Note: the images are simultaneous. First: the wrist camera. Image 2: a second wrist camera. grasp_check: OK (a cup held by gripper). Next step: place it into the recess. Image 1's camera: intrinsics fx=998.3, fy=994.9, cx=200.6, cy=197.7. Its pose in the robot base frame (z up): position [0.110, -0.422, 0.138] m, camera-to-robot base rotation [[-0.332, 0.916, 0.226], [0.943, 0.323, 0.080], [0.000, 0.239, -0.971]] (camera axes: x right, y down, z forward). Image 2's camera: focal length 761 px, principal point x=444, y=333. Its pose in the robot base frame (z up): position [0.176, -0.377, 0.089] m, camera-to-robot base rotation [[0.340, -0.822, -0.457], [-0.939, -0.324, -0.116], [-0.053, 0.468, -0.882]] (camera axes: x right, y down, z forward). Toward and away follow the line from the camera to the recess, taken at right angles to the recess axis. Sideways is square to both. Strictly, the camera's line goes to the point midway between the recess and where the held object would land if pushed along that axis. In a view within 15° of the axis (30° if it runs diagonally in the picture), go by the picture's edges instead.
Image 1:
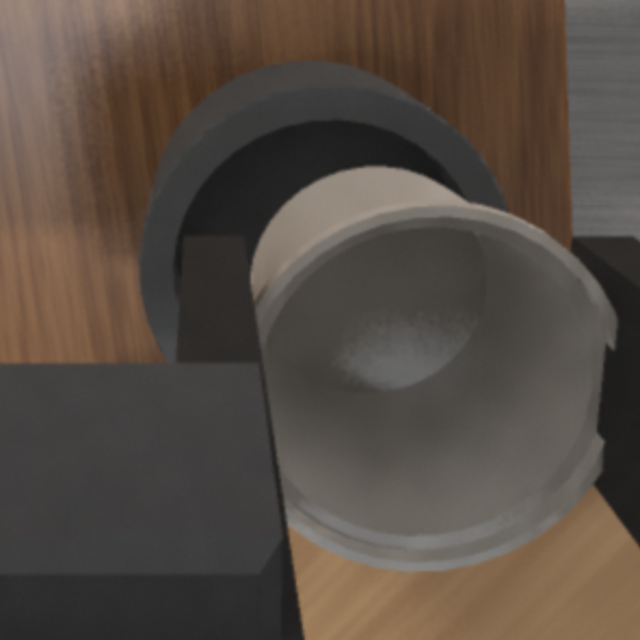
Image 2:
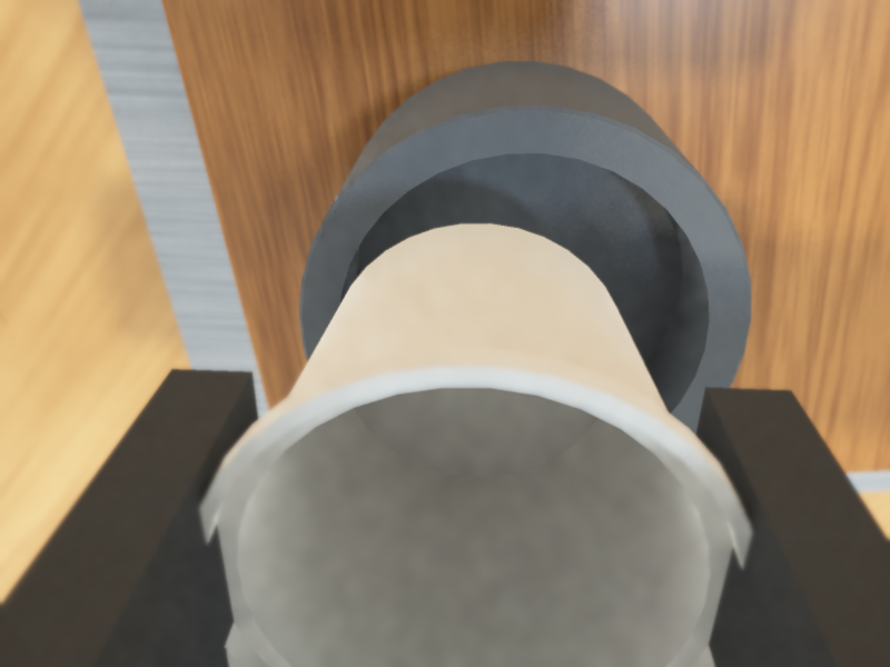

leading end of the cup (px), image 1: x=371, y=285
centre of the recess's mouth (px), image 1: x=327, y=271
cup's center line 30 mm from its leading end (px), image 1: x=425, y=391
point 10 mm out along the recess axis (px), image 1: x=337, y=298
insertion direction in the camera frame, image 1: [0.00, -0.24, 0.97]
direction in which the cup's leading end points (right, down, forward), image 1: [0.00, -0.24, 0.97]
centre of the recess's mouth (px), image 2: x=521, y=335
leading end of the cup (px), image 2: x=476, y=362
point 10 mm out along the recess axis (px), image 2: x=524, y=384
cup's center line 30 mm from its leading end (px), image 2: x=469, y=593
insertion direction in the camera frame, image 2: [0.05, -0.47, 0.88]
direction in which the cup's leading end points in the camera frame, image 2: [0.05, -0.47, 0.88]
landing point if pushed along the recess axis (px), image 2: x=477, y=335
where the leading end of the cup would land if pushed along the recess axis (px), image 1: x=363, y=270

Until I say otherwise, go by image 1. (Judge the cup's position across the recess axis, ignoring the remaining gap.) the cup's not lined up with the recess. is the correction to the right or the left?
to the left
